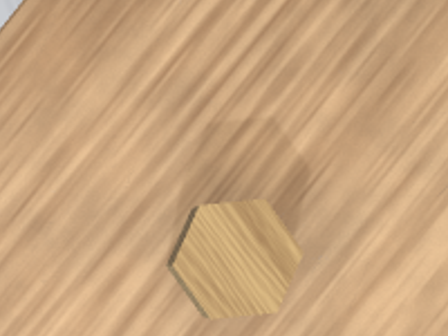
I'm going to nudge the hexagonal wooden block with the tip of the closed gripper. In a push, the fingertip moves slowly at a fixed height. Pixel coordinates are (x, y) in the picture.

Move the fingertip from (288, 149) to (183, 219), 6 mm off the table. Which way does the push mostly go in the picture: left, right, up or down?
left

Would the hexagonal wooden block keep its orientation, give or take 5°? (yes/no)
no
